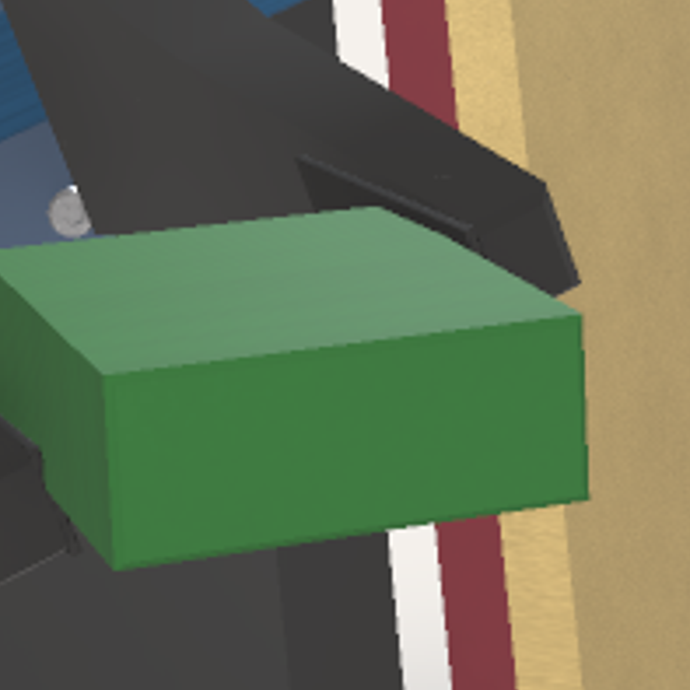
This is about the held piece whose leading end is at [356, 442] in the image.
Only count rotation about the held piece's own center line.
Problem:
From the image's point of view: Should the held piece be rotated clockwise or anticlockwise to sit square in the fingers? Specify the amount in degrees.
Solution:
Anticlockwise, 19 deg

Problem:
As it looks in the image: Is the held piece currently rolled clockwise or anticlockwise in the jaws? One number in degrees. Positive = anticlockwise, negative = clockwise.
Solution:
-19
